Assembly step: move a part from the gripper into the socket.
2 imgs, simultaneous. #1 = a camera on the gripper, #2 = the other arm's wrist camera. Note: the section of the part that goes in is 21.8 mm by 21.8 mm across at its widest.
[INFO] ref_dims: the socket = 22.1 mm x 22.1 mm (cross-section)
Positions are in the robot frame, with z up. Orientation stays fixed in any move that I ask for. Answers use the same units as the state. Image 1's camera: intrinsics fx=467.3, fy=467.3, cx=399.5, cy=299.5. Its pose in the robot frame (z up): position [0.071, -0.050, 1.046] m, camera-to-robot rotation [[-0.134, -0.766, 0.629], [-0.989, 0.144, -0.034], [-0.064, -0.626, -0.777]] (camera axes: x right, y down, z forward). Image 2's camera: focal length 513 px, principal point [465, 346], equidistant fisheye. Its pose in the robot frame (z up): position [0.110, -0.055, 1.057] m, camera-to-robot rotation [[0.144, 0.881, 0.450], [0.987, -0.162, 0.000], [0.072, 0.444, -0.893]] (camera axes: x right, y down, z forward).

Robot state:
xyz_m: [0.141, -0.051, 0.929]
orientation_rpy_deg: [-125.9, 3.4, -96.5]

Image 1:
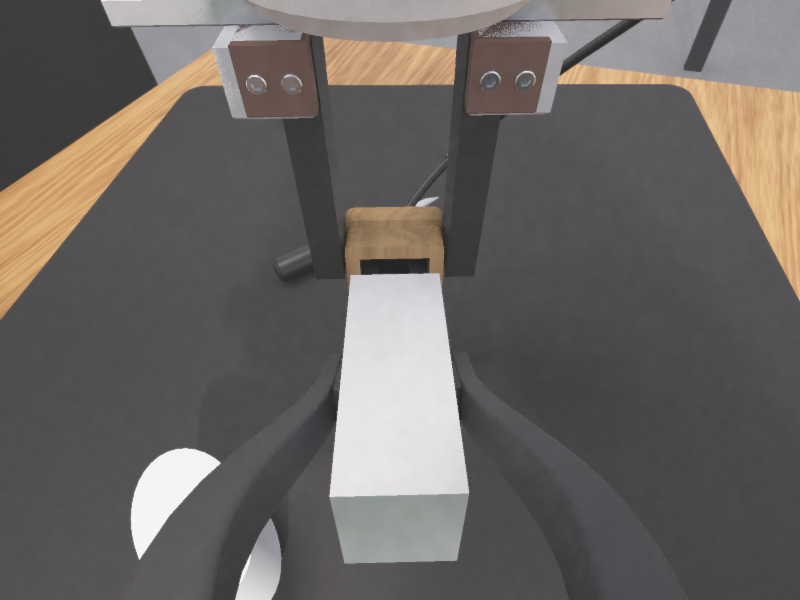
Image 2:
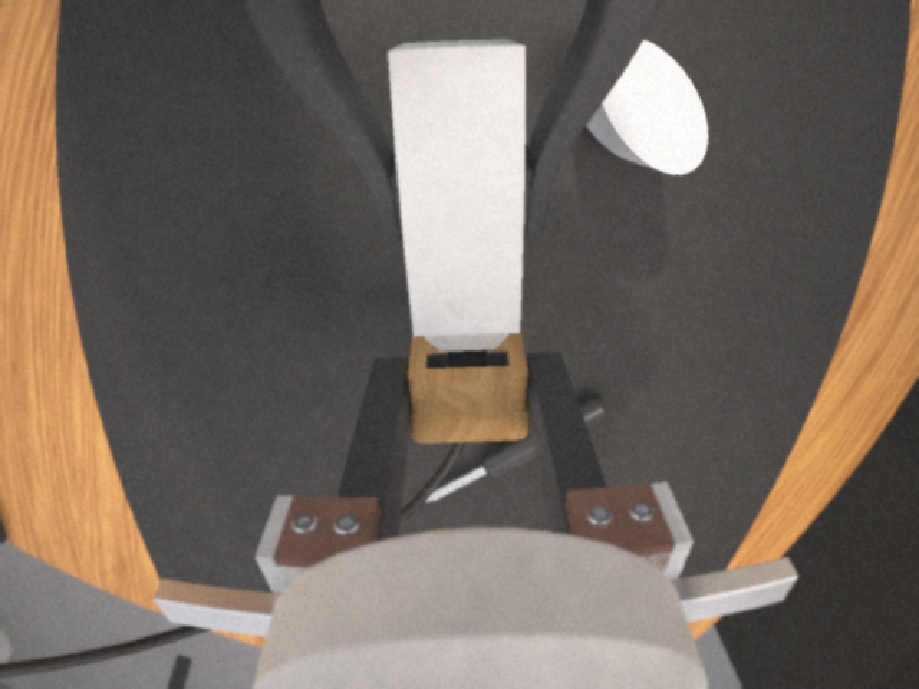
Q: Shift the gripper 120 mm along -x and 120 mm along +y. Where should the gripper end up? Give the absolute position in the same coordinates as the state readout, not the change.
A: [0.021, 0.069, 0.929]
